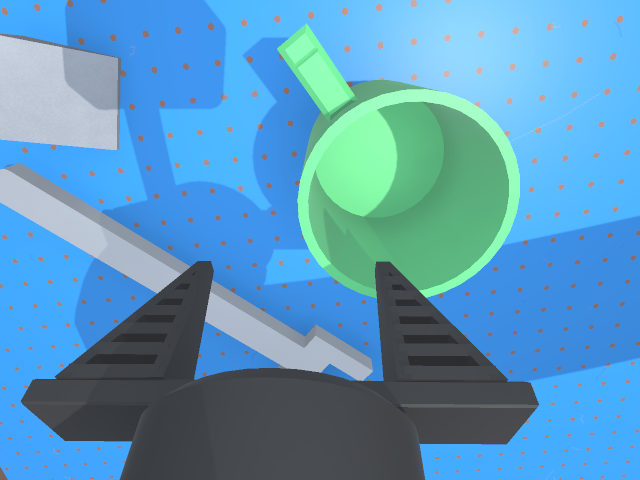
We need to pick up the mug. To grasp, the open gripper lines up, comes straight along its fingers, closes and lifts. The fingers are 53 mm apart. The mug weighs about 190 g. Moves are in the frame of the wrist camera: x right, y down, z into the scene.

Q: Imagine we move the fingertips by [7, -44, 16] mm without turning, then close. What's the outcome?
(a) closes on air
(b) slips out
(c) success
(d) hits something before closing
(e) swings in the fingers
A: c

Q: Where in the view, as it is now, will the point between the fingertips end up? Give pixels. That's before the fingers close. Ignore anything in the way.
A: [314, 142]

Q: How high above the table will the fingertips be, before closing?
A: 61 mm
